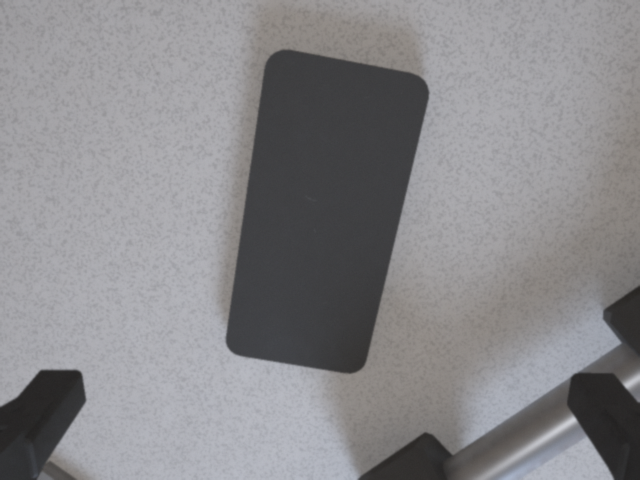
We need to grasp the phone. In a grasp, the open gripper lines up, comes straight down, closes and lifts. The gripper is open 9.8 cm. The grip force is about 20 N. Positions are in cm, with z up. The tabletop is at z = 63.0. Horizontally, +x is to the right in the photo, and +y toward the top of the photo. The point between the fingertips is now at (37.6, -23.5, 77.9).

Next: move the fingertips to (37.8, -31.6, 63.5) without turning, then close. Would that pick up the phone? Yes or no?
No

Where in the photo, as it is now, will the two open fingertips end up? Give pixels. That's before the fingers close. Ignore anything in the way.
(228, 361) and (432, 362)

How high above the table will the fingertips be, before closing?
0.5 cm

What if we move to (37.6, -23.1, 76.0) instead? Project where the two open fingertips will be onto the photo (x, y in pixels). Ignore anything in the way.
(115, 324) and (538, 326)

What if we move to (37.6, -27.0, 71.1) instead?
(179, 360) and (473, 362)
